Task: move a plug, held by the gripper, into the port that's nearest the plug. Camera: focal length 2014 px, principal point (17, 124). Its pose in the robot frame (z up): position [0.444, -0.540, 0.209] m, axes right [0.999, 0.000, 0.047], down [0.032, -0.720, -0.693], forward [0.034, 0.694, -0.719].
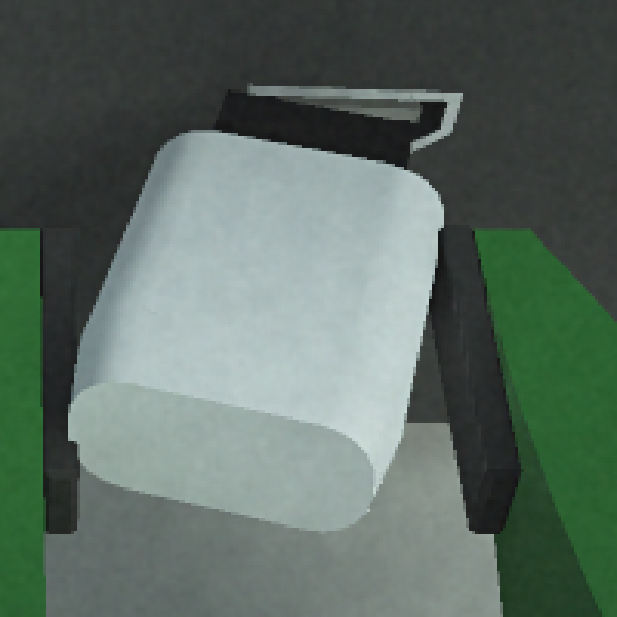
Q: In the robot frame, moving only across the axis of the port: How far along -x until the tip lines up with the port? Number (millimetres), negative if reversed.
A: -3.1

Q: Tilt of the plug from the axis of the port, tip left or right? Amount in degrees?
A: 14 deg right

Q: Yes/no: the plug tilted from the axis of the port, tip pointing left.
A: No

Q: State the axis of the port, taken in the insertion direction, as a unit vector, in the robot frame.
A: [0.00, 1.00, 0.00]

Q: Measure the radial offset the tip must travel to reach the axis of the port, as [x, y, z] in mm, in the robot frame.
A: [3.1, 0.0, -2.5]

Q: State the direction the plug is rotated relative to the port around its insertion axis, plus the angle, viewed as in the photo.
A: counterclockwise, 3°

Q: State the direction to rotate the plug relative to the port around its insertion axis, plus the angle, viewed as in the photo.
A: clockwise, 3°

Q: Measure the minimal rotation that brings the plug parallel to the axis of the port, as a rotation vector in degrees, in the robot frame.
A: [11, 0, 17]

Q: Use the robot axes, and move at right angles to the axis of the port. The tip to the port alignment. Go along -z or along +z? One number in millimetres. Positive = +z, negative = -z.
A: -2.5

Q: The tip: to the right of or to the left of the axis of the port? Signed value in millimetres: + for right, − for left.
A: -2.4

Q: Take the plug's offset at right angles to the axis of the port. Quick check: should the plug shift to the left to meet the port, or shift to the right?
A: It should shift to the right.

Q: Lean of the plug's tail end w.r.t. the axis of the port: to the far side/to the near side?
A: Near side

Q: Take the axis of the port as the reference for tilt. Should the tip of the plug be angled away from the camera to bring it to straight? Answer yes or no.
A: no

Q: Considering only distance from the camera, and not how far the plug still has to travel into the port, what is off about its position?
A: It is too close to the camera

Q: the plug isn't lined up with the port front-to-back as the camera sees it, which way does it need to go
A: back, away from the camera

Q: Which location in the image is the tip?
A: (318, 129)

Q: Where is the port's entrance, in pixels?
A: (348, 120)

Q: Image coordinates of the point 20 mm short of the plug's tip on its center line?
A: (268, 292)

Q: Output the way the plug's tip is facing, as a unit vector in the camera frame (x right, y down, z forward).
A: [0.28, -0.54, 0.79]

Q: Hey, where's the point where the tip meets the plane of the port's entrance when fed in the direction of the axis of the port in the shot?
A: (313, 96)
